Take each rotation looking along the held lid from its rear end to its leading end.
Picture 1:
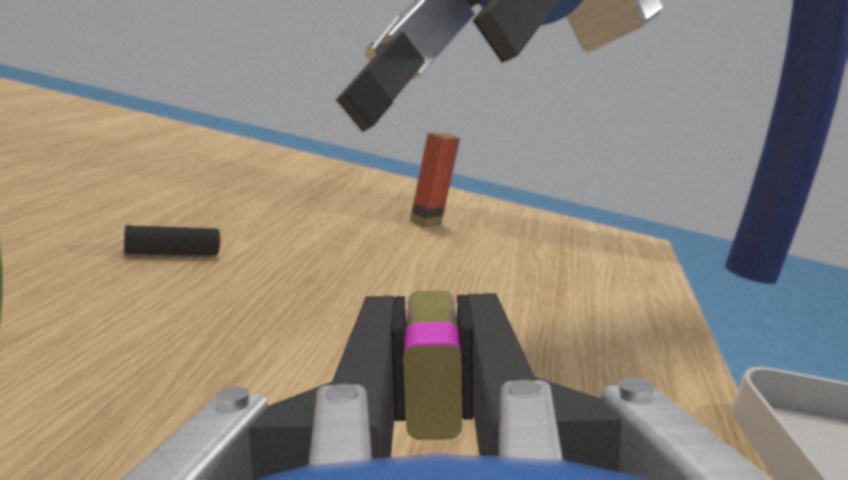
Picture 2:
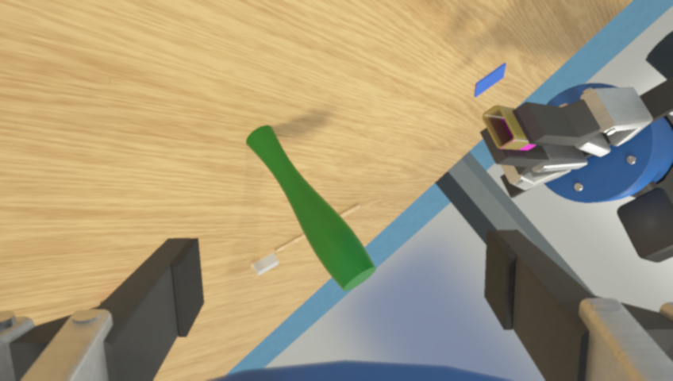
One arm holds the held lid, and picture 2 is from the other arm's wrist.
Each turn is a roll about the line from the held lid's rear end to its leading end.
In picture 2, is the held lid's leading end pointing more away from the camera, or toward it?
Toward

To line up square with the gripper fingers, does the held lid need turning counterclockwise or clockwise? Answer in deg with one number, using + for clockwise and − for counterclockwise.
0
